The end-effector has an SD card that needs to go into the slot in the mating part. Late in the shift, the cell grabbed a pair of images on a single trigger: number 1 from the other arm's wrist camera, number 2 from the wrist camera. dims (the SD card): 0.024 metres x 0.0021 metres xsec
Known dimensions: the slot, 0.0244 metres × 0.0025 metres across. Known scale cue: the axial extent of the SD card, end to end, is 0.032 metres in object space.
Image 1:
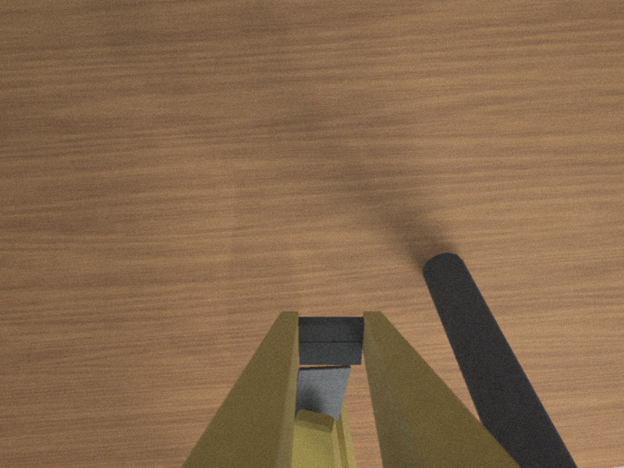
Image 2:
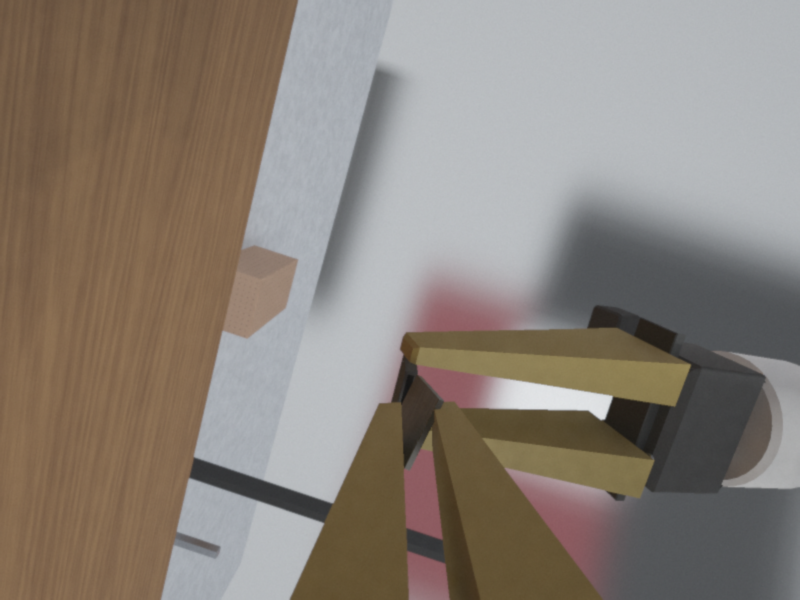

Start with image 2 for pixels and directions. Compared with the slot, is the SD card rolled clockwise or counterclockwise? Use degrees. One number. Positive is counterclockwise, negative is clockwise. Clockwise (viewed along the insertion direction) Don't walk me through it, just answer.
-14

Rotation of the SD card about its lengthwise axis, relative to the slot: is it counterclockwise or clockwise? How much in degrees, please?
Clockwise, 14 degrees

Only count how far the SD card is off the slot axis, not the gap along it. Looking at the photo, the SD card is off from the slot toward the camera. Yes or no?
Yes

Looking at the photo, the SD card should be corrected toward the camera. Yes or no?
No

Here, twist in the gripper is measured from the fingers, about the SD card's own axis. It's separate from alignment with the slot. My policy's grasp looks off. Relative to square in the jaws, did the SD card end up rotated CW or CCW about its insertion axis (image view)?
CW

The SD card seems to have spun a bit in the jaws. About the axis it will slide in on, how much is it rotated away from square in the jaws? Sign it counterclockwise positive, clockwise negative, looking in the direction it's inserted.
-28°

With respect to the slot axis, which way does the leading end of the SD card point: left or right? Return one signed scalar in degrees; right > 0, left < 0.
-10

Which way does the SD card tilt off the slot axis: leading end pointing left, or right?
Left

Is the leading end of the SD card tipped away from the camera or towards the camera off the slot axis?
Away
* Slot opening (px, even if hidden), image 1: [330, 361]
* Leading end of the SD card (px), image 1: [325, 367]
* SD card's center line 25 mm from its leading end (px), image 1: [316, 409]
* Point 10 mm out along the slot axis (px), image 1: [329, 376]
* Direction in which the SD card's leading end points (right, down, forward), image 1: [0.17, -0.91, -0.38]
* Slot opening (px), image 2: [403, 404]
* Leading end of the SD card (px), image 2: [404, 404]
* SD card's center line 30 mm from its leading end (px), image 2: [422, 432]
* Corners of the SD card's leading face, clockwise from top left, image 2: [416, 374], [421, 376], [392, 435], [387, 432]
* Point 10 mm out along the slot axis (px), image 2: [403, 416]
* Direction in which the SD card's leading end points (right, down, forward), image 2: [-0.19, -0.09, 0.98]
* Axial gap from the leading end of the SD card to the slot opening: 4 mm
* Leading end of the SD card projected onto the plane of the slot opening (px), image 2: [404, 400]
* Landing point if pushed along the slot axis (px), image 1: [325, 361]
